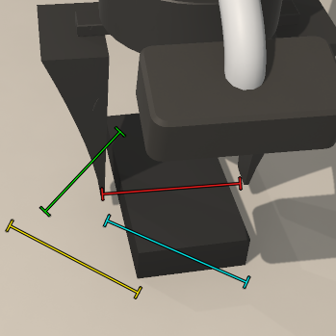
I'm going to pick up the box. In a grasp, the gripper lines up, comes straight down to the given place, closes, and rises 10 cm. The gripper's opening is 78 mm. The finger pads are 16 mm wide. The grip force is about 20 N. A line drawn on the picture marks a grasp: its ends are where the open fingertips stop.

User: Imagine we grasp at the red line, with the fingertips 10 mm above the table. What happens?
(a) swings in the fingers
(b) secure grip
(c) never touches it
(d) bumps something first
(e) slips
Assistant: b
